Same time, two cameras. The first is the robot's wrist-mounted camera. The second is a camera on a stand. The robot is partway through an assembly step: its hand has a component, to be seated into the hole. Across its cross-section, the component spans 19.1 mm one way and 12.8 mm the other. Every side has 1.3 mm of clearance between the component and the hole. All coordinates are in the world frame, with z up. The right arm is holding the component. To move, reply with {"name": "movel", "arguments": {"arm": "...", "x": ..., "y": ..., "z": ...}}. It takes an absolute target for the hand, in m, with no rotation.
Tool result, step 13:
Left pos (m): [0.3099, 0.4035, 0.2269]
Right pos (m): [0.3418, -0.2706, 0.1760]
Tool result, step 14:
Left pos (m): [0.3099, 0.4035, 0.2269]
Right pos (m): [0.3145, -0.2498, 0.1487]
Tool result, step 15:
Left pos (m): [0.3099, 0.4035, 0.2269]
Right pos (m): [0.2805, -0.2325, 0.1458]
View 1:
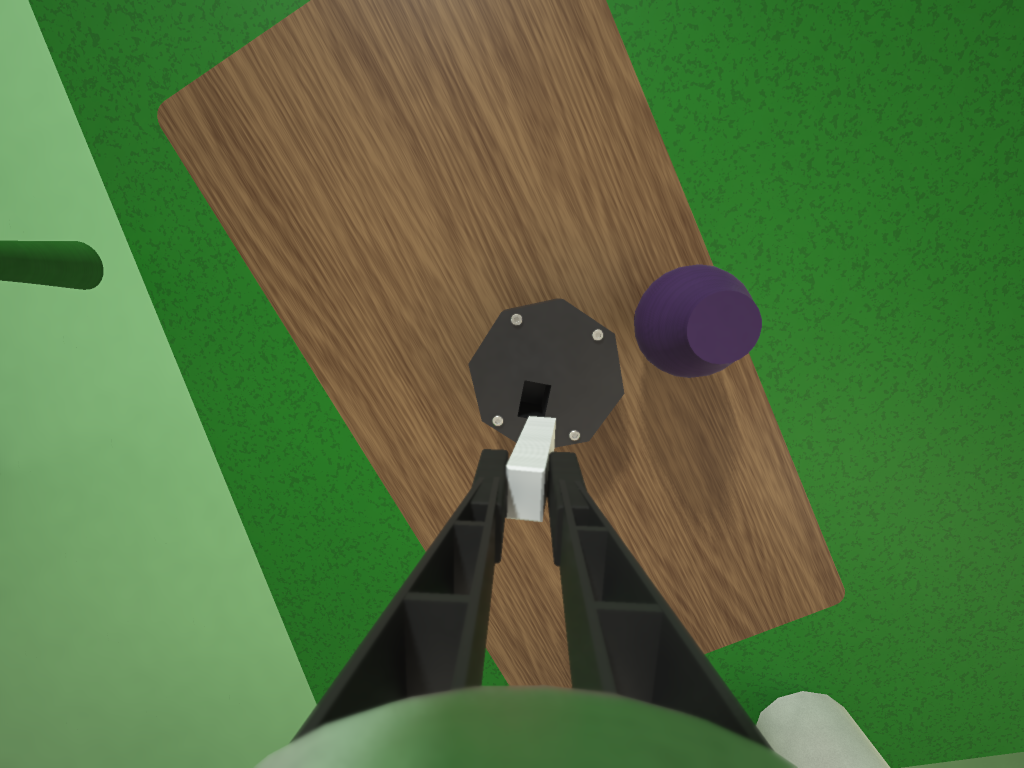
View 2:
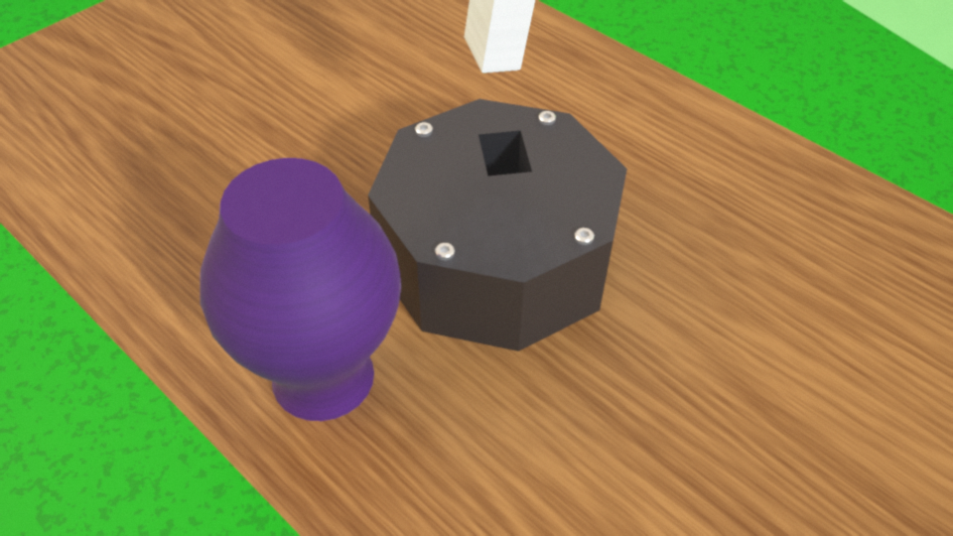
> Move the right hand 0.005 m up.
{"name": "movel", "arguments": {"arm": "right", "x": 0.2805, "y": -0.2325, "z": 0.1508}}
